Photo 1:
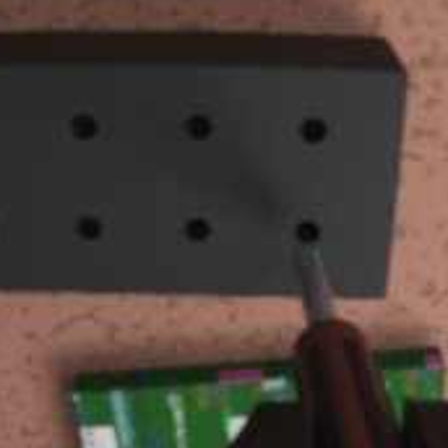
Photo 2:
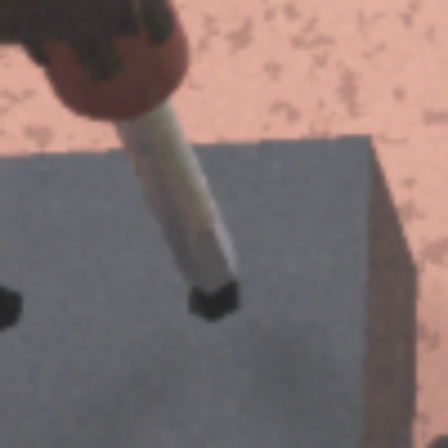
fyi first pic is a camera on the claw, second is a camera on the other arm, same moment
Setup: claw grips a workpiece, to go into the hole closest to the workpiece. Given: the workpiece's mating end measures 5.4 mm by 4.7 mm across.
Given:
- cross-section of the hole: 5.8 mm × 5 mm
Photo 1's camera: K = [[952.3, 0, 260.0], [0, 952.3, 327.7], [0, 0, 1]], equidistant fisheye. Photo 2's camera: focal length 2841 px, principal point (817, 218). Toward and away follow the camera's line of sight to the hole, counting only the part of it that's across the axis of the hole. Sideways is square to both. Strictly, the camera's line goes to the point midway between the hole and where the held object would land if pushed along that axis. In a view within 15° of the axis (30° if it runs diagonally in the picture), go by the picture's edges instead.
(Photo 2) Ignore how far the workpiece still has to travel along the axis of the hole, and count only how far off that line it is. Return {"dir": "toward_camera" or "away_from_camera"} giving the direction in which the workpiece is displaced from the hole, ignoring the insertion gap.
{"dir": "toward_camera"}

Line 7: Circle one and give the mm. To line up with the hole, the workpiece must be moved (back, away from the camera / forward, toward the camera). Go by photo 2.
Back, away from the camera, 1.4 mm

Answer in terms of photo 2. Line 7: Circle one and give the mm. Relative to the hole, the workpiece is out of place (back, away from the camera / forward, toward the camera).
Forward, toward the camera, 1.4 mm

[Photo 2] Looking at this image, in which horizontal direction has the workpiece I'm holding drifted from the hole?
To the right.

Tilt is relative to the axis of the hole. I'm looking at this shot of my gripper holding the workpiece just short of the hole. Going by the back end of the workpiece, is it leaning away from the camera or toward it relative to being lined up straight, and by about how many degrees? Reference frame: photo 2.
Away from the camera, 2.9°

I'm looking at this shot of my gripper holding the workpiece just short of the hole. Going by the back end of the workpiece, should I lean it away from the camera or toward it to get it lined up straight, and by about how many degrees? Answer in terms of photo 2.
Toward the camera, 2.9°

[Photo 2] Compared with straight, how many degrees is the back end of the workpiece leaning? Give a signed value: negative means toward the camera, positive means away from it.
+2.9°
